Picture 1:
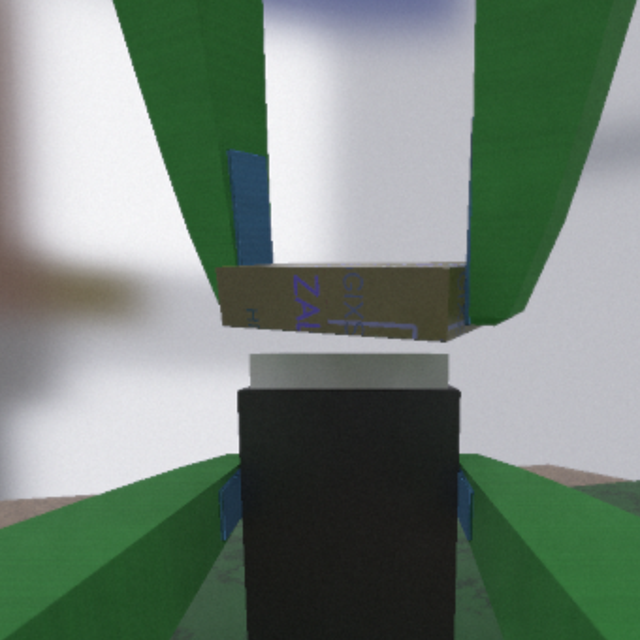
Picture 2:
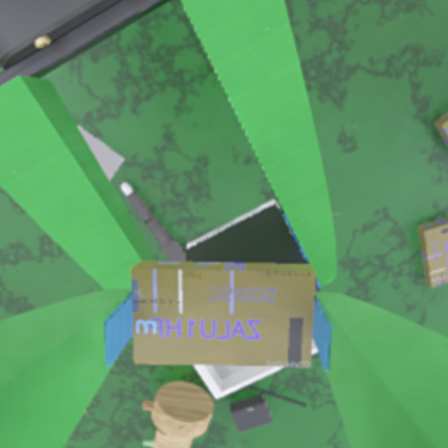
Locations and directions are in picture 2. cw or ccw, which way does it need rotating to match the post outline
ccw

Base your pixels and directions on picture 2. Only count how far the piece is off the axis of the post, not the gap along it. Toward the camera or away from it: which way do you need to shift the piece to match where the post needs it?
Away

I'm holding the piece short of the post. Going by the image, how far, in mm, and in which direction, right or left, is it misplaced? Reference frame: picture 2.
10.5 mm, left

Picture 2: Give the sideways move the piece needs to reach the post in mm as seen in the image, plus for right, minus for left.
+10.5 mm

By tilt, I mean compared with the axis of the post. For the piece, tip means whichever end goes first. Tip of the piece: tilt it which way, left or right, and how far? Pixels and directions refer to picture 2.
2.8° to the left

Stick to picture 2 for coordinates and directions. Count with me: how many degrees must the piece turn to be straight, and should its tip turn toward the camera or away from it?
10.2 degrees, toward the camera.

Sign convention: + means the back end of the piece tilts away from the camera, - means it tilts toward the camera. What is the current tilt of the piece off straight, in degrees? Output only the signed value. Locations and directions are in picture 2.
-10.2
